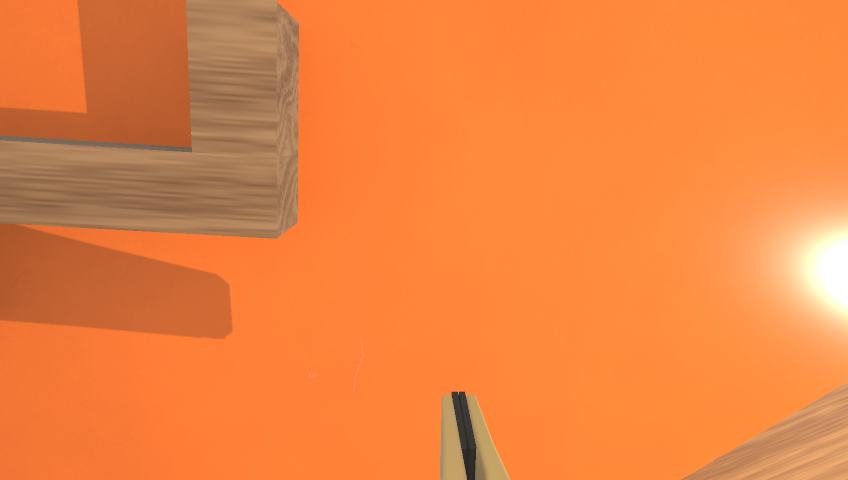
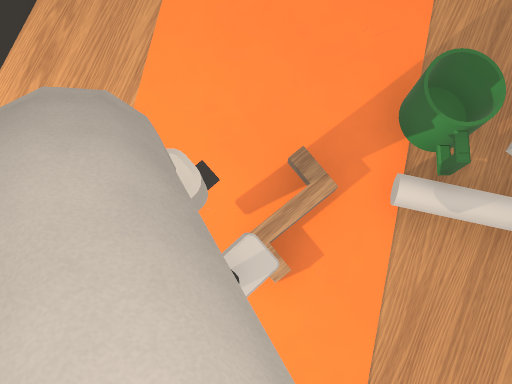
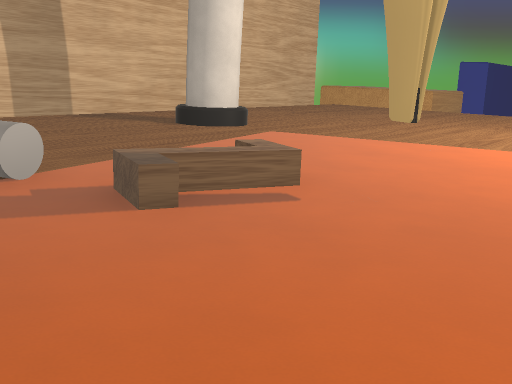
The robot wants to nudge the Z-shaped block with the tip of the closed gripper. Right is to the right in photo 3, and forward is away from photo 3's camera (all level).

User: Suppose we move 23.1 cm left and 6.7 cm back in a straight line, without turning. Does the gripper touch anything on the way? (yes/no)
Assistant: yes
